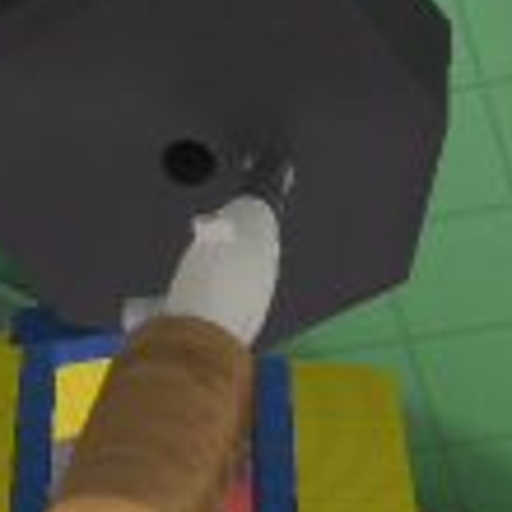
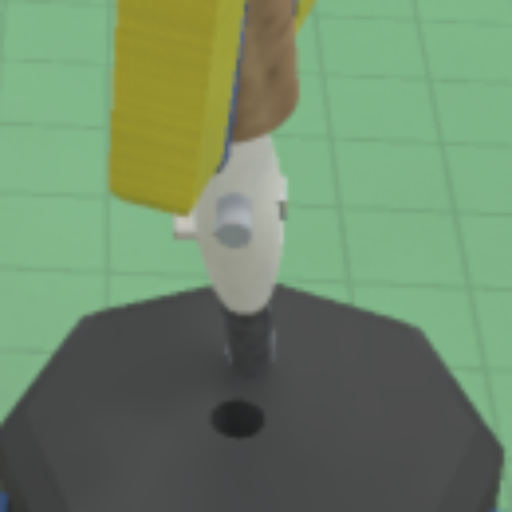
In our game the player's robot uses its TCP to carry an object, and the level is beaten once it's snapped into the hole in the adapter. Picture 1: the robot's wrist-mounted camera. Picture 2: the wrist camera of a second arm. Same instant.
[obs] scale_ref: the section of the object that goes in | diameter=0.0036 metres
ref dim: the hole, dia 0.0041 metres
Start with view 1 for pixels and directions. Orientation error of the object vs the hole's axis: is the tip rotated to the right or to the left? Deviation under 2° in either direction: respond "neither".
right

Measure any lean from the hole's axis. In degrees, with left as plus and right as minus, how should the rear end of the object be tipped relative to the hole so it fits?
-7.8°

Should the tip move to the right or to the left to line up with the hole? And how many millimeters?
6.0 mm left

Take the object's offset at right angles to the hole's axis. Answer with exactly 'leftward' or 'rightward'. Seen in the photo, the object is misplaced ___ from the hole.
rightward

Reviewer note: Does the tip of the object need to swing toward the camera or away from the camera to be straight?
The tip needs to swing 3.1° toward the camera.

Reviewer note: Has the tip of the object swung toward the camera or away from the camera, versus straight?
The tip has swung 3.1° away from the camera.

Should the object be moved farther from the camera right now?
Yes

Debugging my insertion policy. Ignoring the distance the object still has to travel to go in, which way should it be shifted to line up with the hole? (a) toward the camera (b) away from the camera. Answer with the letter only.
b
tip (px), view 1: [270, 166]
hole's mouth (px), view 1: [188, 163]
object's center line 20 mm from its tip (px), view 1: [211, 317]
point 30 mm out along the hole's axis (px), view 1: [143, 431]
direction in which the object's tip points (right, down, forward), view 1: [0.29, -0.42, 0.86]
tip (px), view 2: [251, 361]
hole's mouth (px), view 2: [237, 419]
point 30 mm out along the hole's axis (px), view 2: [252, 87]
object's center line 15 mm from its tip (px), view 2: [239, 222]
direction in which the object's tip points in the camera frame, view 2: [0.09, 0.73, 0.68]
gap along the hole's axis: 0.4 mm
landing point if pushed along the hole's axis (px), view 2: [251, 365]
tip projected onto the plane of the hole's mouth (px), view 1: [271, 163]
